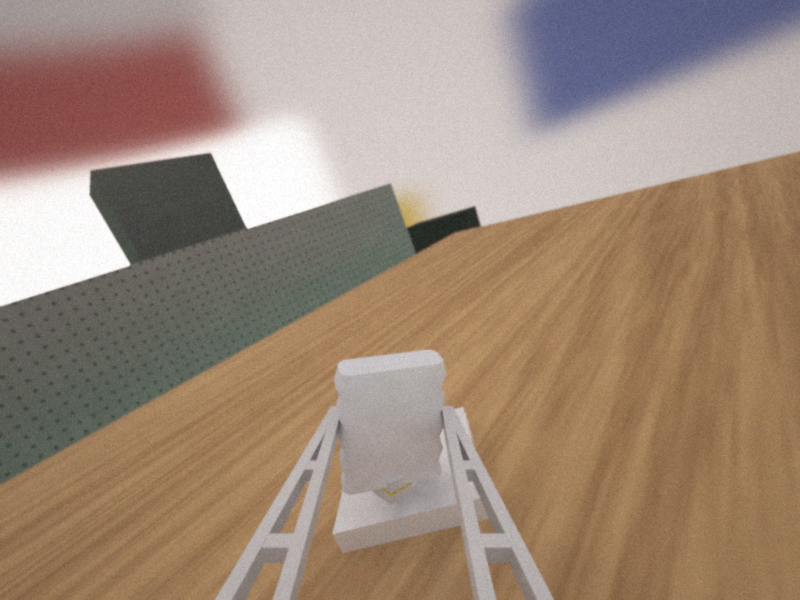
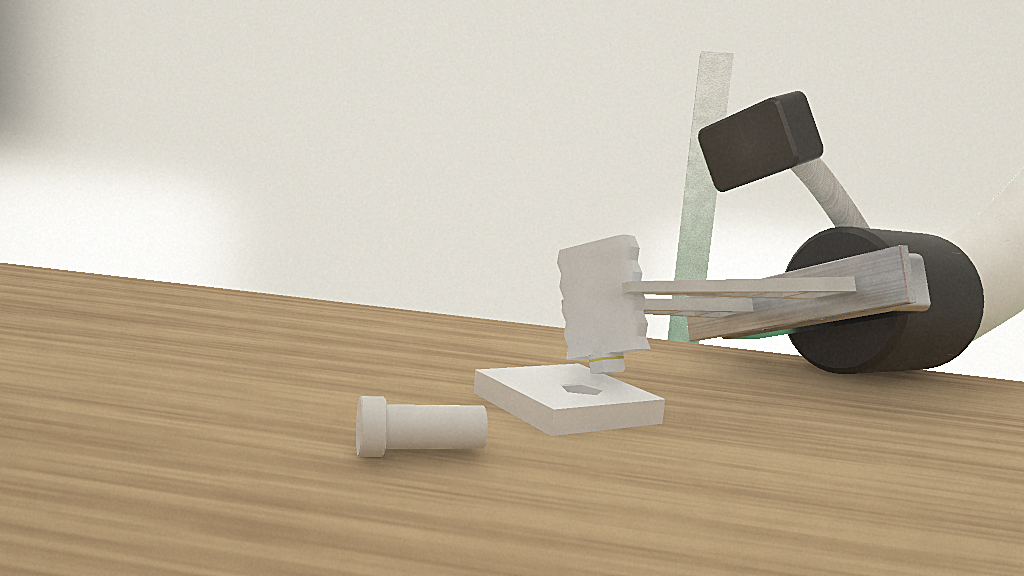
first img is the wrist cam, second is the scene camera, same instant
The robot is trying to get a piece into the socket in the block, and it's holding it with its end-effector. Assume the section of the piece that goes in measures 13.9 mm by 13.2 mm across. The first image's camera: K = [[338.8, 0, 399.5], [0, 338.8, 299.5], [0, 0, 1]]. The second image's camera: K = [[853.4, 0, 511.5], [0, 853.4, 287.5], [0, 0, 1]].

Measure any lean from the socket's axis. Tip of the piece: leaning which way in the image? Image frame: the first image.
Left
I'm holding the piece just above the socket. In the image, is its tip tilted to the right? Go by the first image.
No
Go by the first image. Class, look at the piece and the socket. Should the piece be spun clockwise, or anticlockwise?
clockwise
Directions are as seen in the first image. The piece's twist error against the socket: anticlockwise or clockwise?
The twist error is anticlockwise.
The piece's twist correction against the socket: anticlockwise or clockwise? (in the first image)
The twist correction is clockwise.
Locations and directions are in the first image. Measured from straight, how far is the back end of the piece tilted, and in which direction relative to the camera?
8°, toward the camera
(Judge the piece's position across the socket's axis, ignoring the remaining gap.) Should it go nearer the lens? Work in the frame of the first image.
No
